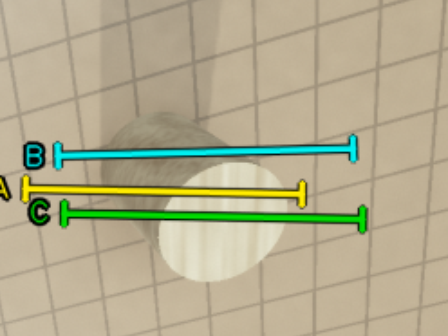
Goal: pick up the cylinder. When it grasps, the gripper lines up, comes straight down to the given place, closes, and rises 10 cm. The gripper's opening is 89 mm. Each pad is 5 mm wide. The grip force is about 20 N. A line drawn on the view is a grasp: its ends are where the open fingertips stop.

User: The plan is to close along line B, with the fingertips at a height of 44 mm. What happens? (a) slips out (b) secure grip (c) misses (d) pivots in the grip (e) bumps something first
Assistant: a
